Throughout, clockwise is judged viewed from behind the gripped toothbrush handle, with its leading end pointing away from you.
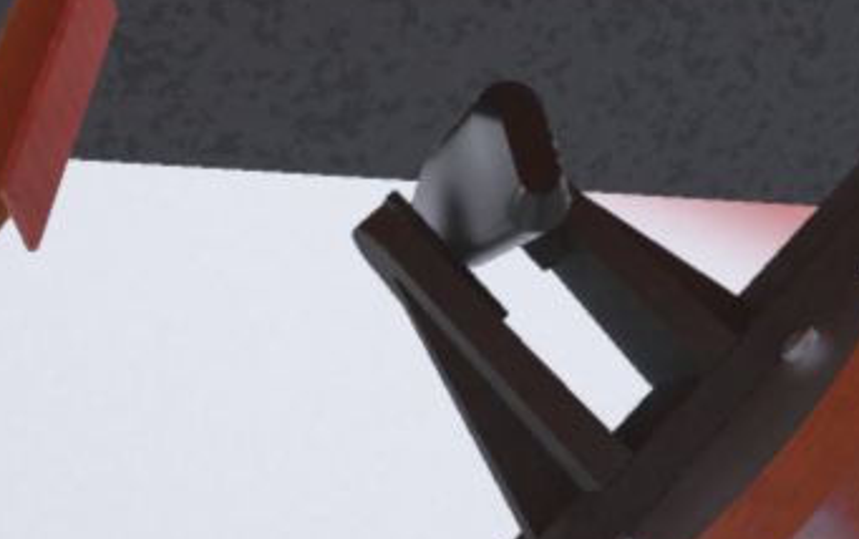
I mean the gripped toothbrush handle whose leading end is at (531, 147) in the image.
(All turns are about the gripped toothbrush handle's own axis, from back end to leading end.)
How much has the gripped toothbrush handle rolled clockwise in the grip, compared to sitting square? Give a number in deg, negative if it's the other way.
-26
